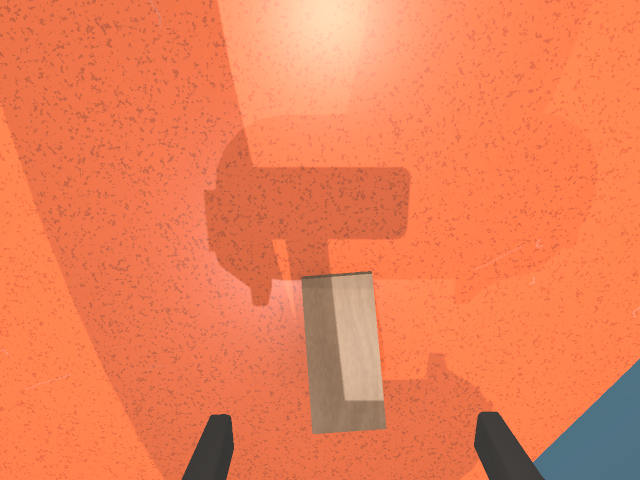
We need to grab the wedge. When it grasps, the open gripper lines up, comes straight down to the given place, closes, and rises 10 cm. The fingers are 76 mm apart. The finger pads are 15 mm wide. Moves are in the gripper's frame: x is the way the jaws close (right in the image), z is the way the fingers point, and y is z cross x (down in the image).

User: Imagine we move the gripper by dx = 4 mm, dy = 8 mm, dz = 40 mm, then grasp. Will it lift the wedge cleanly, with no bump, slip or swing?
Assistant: No.
